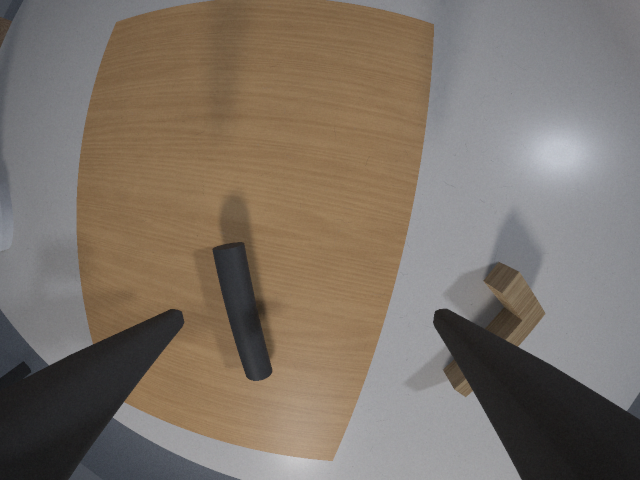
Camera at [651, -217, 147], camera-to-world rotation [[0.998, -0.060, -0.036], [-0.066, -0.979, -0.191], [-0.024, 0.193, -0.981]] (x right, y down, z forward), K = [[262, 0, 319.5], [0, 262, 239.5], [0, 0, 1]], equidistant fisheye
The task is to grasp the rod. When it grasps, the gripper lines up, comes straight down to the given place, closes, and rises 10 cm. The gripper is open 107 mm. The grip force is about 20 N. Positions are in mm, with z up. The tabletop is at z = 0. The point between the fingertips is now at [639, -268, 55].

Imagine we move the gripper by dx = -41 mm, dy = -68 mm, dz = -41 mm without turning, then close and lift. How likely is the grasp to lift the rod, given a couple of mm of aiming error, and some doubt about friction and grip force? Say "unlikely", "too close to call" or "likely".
unlikely

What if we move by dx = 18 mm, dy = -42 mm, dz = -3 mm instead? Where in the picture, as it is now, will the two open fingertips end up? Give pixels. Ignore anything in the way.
[240, 388] and [451, 380]

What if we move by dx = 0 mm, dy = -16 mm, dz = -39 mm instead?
[220, 312] and [406, 311]

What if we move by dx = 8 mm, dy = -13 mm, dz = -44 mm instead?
[235, 303] and [417, 300]
